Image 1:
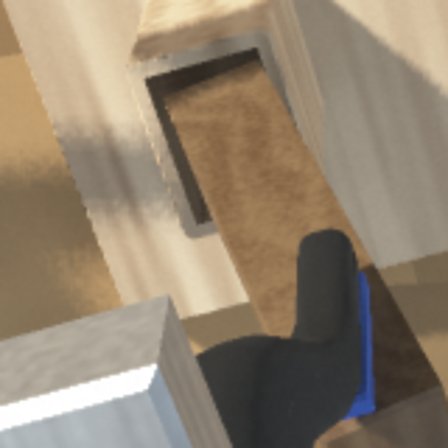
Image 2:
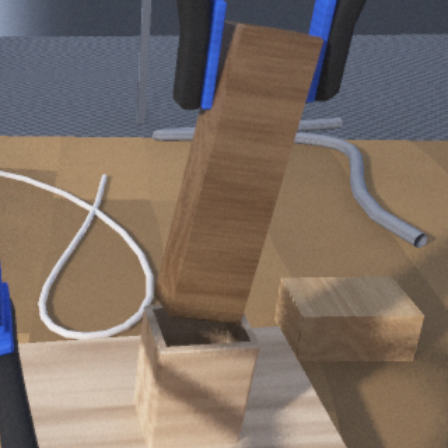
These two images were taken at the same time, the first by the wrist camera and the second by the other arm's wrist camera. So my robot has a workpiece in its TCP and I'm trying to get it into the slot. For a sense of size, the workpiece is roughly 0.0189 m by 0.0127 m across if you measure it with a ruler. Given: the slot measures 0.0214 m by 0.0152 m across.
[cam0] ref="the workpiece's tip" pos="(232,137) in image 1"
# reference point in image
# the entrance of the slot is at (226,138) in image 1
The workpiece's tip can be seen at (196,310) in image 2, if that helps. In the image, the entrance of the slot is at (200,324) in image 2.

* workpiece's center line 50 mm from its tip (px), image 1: (346,362)
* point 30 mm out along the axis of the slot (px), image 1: (212,237)
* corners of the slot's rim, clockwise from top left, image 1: (143,78), (257,46), (305,196), (196,225)
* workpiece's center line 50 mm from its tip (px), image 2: (248,117)
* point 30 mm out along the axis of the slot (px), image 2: (216,226)
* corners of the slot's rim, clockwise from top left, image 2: (152,308), (232,303), (251,341), (166,347)
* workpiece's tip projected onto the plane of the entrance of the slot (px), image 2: (194,321)
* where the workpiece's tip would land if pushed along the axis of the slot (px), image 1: (234,127)
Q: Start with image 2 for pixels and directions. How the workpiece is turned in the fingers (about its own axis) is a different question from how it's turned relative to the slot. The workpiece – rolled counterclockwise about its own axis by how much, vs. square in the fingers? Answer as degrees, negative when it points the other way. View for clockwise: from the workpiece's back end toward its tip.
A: 1
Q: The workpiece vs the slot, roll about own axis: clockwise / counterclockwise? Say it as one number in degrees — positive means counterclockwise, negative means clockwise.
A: 1
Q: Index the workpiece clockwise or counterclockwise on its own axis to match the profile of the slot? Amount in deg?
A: clockwise, 1°
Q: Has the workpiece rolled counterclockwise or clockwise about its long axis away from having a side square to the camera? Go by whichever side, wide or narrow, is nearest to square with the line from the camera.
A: counterclockwise
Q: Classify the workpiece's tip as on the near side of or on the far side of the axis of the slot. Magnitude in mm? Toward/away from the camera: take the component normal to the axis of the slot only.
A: far side, 0.9 mm
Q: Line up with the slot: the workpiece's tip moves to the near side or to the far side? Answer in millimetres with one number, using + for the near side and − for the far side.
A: 0.9
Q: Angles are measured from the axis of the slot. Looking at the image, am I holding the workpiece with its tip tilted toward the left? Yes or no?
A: Yes
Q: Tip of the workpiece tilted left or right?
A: Left
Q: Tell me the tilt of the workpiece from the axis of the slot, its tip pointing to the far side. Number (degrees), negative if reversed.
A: -17
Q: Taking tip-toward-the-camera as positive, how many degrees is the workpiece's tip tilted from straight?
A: 17 degrees
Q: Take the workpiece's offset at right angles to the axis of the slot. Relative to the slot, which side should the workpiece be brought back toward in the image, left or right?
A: Right
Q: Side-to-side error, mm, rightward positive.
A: -1.6 mm
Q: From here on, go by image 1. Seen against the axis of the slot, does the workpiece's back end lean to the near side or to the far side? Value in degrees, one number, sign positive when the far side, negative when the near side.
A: 5
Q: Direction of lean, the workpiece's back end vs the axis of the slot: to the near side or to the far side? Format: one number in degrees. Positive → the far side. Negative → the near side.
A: 5
